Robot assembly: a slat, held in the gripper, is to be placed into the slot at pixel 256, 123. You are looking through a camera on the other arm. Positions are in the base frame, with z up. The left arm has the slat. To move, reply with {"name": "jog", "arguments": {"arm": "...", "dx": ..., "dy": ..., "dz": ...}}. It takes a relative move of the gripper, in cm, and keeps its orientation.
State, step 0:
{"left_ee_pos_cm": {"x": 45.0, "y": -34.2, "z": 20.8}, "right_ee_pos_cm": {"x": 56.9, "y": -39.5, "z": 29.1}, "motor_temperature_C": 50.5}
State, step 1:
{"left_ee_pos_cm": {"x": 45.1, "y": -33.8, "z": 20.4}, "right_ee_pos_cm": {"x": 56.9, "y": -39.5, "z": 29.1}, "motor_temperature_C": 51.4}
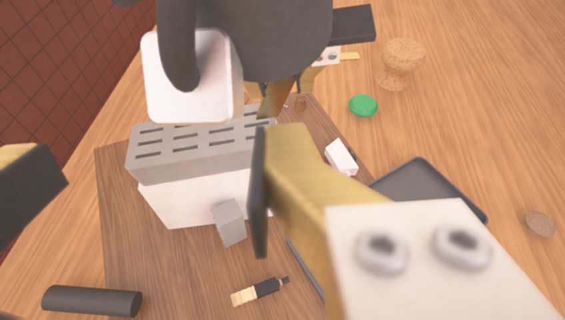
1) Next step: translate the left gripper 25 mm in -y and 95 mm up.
{"name": "jog", "arguments": {"arm": "left", "dx": 0.0, "dy": -2.5, "dz": 9.5}}
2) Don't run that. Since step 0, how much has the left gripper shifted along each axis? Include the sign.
{"x": 0.1, "y": 0.4, "z": -0.4}
